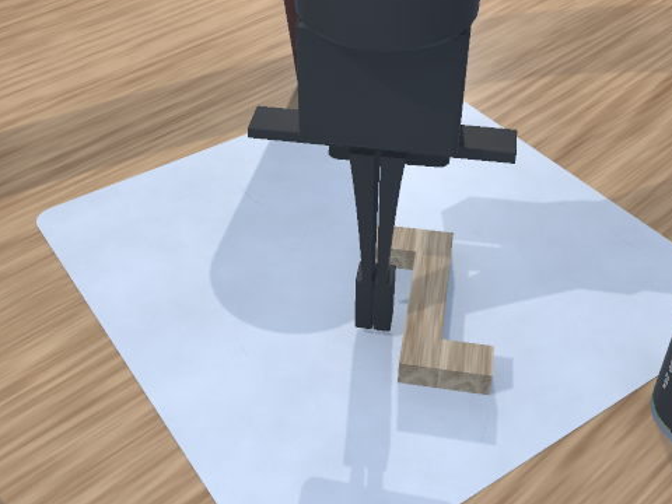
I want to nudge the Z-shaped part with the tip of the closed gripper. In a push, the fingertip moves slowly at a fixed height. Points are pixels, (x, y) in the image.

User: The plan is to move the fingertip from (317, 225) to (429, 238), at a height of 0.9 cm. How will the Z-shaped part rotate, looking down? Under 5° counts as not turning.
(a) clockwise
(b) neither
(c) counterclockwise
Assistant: a
